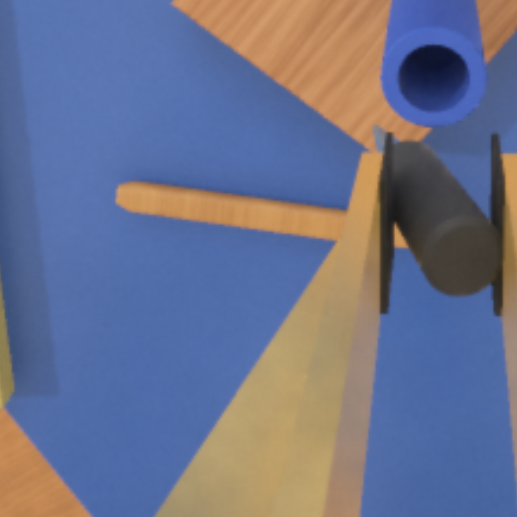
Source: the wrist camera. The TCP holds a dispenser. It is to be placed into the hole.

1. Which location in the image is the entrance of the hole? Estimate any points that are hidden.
[433, 78]

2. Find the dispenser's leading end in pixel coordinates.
[376, 128]

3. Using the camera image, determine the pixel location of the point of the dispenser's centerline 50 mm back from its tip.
[442, 226]

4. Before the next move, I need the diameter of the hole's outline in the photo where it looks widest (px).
72 px

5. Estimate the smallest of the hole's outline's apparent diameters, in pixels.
68 px

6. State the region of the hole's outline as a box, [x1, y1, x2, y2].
[397, 44, 469, 112]

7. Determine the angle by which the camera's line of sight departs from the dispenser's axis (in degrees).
20 deg

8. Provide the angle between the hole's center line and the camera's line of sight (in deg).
19 deg

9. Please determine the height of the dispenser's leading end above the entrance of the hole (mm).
1.3 mm

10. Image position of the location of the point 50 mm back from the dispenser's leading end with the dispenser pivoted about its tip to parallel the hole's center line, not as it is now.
[358, 258]

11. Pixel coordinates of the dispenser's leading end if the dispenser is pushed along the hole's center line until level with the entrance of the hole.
[376, 126]

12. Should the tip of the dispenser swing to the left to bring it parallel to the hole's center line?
No

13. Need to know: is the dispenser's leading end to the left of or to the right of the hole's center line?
Left

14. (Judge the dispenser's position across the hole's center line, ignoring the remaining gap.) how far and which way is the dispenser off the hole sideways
10.1 mm left

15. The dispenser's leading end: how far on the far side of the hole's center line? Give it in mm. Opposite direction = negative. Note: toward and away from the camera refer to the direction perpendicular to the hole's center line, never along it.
10.5

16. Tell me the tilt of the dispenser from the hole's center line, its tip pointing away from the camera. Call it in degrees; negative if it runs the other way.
6

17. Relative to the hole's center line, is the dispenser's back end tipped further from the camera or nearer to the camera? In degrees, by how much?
Nearer, 6 deg
